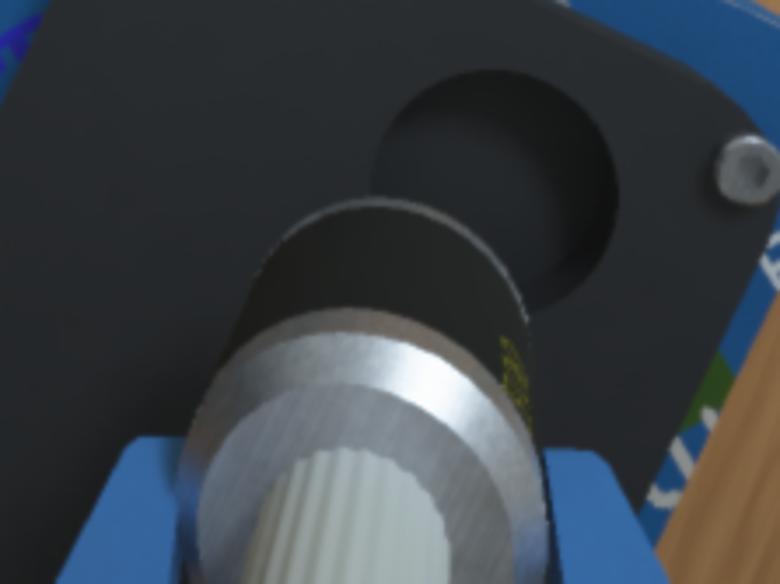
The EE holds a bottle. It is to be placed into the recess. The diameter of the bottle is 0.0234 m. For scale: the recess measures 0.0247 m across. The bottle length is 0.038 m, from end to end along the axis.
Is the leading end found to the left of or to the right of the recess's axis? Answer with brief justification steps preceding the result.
Leading end at (387, 329), recess at (493, 193)
Gap along the axis ≈ 17.3 mm
Pushed straight in, it lands at (380, 238)
Its miss has a component of 120.1 px to the left
Scale that way ≈ 10.06 px/mm
Offset = 120.1 / 10.06 = 11.9 mm
=> Left
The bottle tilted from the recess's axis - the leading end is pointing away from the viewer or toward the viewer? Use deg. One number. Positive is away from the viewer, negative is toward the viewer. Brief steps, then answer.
Leading end at (387, 329)
20 mm back along its center line: (362, 485)
If it were straight, that would be at (400, 488)
The difference has a component of 8.7 px toward the viewer
At about 15.48 px/mm, that's 8.7 / 15.48 = 0.6 mm
Its tail end leans asin(0.6 / 20) = 2° that way, so its leading end points away from the viewer
=> 2
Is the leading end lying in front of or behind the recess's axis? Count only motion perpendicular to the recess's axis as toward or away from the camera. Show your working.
Leading end at (387, 329), recess at (493, 193)
Gap along the axis ≈ 17.3 mm
Pushed straight in, it lands at (380, 238)
Its miss has a component of 22.6 px away from the viewer
Scale that way ≈ 10.15 px/mm
Offset = 22.6 / 10.15 = 2.2 mm
=> Behind
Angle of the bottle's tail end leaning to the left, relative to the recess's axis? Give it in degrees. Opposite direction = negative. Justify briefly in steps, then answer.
Leading end at (387, 329)
20 mm back along its center line: (362, 485)
If it were straight, that would be at (400, 488)
The difference has a component of 36.7 px to the left
At about 15.23 px/mm, that's 36.7 / 15.23 = 2.4 mm
Its tail end leans asin(2.4 / 20) = 7° that way, so its leading end points to the right
=> 7
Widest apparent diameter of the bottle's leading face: 242 px
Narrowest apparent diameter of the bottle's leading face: 221 px
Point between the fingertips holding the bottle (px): (363, 455)
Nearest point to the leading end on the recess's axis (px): (522, 275)
